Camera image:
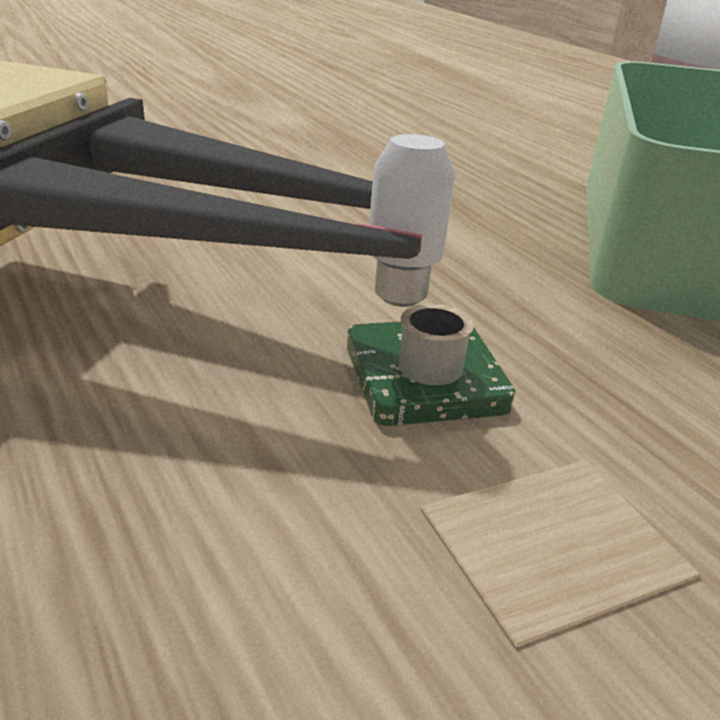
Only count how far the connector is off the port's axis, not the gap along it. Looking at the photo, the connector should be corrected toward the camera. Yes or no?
Yes
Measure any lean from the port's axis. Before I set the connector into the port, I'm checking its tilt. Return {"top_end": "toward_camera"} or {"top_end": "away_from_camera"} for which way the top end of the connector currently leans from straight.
{"top_end": "away_from_camera"}
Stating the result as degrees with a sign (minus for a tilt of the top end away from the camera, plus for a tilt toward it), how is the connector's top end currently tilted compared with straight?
-2°
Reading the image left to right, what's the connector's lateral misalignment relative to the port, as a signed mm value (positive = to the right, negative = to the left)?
-10.7 mm
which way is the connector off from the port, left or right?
left
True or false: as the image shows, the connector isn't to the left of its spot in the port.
False
